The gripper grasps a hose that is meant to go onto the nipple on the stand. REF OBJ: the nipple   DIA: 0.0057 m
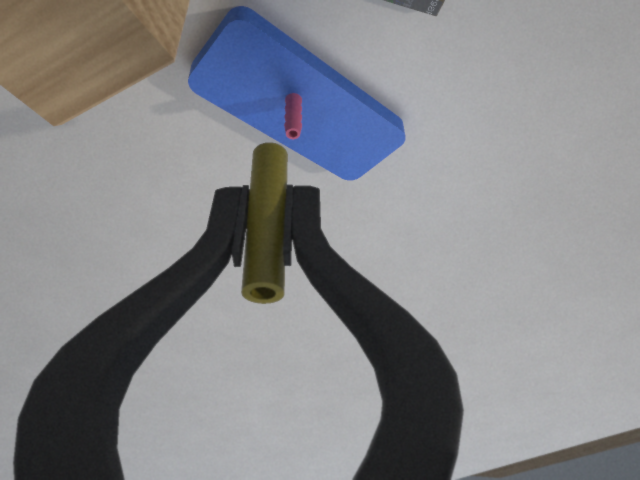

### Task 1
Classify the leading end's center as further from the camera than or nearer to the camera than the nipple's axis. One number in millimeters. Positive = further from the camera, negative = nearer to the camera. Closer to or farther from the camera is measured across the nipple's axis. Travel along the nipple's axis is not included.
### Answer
-3
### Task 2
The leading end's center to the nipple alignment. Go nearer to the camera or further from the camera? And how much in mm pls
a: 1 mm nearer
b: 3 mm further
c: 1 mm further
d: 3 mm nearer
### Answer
b
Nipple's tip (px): [293, 133]
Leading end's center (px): [270, 154]
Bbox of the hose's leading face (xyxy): [252, 141, 287, 166]
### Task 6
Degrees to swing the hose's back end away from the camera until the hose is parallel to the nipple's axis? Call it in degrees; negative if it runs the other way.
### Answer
0
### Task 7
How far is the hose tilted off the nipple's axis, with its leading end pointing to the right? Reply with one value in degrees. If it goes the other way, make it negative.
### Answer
0
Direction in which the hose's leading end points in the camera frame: [-0.02, -0.81, 0.58]
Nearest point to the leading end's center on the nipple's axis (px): [292, 163]
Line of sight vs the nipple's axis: 42°
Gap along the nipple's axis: 13 mm
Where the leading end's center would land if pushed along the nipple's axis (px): [271, 124]
